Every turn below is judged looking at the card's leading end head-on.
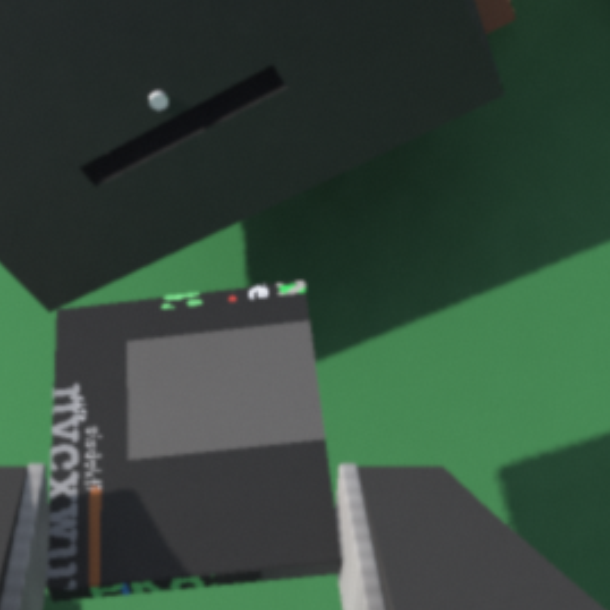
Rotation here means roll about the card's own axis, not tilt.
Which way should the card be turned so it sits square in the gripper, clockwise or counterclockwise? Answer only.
Counterclockwise

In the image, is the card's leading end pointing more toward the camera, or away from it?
Away

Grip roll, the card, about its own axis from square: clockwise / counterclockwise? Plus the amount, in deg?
Clockwise, 7°
